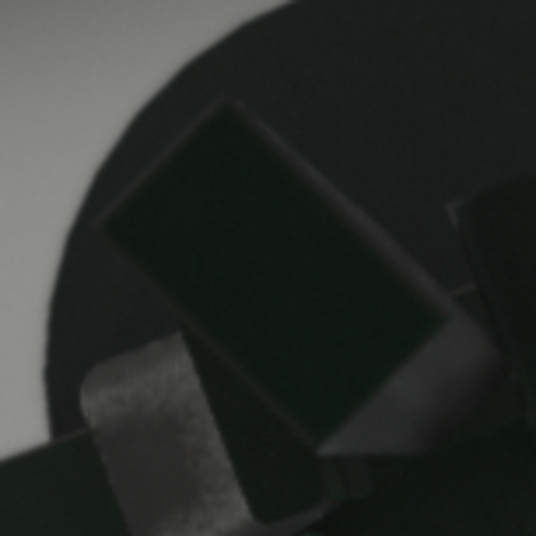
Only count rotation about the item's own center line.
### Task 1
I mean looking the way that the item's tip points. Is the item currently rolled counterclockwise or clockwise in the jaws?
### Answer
Clockwise

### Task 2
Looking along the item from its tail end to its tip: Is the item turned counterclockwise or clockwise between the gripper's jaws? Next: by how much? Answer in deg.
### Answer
Clockwise, 24 deg
